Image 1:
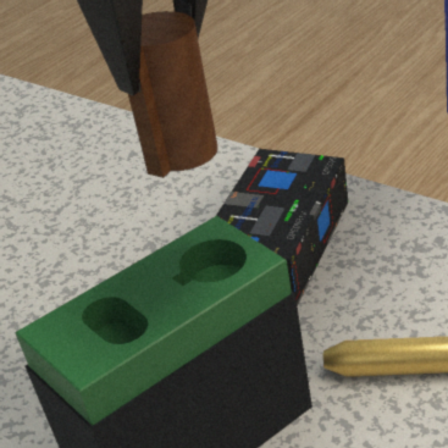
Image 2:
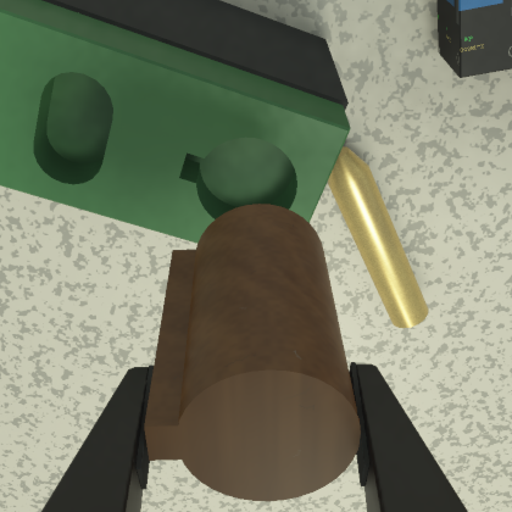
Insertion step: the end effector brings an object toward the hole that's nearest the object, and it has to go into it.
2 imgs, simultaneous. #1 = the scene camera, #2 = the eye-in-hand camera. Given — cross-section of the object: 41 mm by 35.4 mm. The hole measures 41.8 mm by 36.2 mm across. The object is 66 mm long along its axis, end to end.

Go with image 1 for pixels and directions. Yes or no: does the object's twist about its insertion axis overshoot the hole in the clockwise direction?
No
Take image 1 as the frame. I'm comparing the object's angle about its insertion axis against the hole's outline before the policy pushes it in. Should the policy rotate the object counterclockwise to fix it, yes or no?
No.
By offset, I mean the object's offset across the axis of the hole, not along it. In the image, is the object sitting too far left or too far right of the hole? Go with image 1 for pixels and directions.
Left
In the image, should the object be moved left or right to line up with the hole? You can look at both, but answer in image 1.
Right
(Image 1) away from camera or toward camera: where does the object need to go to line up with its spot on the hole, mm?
toward camera, 8.0 mm
